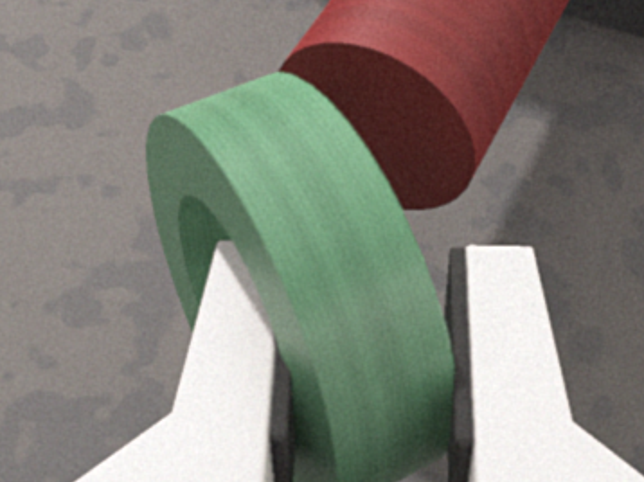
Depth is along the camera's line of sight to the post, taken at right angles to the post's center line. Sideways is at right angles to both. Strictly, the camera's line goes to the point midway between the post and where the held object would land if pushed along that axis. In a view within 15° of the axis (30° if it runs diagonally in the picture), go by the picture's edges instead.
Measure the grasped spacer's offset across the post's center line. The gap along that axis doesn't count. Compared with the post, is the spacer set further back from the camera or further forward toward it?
Further back

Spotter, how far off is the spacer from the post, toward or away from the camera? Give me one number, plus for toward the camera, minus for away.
-1.4 mm

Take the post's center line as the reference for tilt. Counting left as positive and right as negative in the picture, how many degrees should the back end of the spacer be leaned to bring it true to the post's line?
-33°

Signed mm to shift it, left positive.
4.9 mm
